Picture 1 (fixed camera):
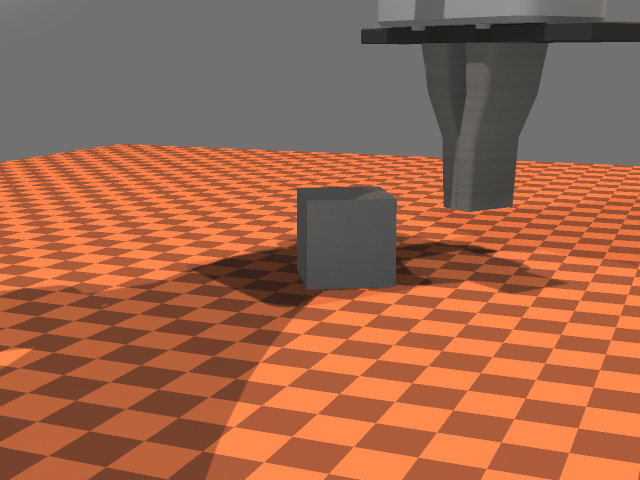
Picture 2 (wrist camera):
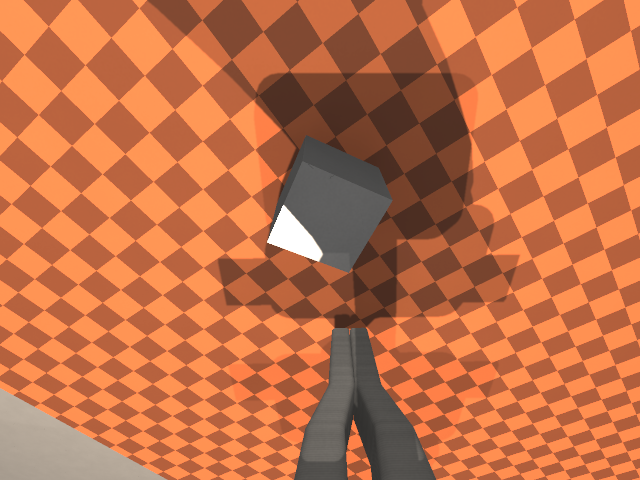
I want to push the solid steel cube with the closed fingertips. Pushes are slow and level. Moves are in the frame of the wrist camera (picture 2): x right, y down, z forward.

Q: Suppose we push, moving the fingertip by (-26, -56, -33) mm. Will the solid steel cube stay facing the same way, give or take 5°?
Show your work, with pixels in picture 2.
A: The push goes from (349, 347) to (277, 207).
In picture 2, it goes mostly up.
The center of mass is at (326, 202).
The push's line passes left of the center of mass.
Pushing up, left of the center of mass, turns it clockwise.
Answer: No.
